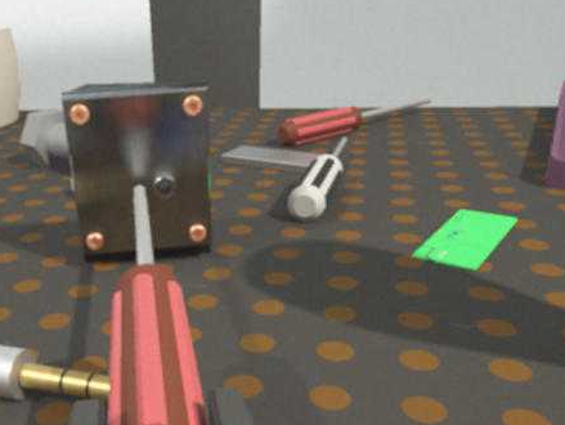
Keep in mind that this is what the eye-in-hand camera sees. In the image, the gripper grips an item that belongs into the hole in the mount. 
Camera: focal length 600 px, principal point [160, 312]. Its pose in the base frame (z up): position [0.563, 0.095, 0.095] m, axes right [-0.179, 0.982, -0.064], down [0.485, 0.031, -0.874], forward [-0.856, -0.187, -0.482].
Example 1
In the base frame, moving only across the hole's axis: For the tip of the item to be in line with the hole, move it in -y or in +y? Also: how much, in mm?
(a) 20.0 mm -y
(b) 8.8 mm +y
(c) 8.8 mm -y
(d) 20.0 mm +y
b

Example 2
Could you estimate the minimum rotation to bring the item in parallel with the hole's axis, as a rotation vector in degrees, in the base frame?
[0, 0, 0]

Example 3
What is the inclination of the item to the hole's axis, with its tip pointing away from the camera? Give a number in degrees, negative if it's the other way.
0

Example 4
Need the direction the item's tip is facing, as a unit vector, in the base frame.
[-0.97, -0.23, 0.00]

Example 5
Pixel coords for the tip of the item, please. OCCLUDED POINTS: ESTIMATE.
[139, 190]

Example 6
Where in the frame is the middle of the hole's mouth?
[165, 187]

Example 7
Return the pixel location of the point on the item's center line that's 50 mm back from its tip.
[144, 244]

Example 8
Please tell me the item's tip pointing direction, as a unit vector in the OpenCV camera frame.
[-0.06, -0.48, 0.88]

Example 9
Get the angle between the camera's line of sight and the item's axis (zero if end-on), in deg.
17 deg

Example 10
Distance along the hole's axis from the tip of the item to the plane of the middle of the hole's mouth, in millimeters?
1.8 mm

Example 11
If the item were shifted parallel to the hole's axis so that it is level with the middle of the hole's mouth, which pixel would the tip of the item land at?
[139, 188]

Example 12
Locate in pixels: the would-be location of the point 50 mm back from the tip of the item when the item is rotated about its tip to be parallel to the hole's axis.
[144, 244]

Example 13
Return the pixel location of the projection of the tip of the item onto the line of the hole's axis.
[165, 188]
